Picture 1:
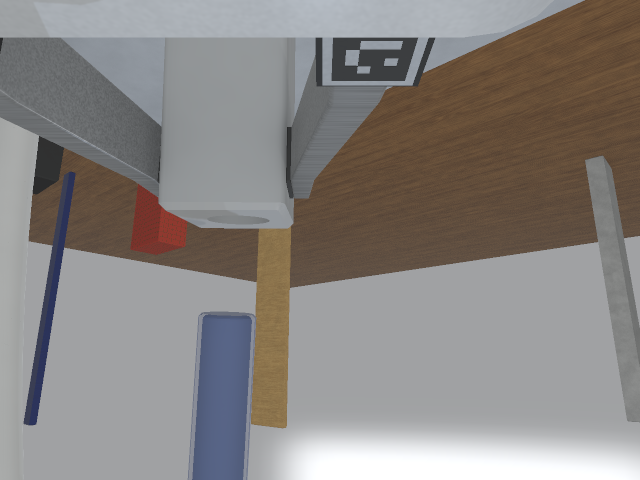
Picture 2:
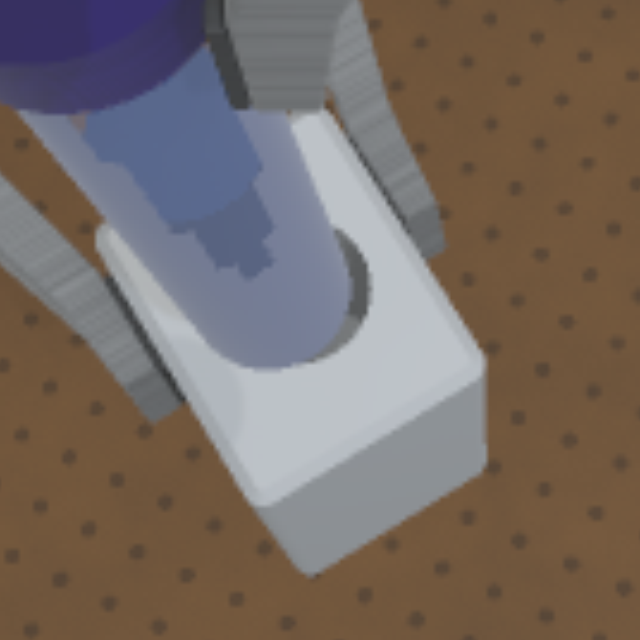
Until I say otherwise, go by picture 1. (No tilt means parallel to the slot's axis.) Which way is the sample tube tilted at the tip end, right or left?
Right
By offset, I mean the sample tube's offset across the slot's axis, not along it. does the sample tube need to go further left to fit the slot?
no
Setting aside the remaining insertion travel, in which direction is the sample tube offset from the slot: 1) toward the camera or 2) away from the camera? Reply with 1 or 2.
2
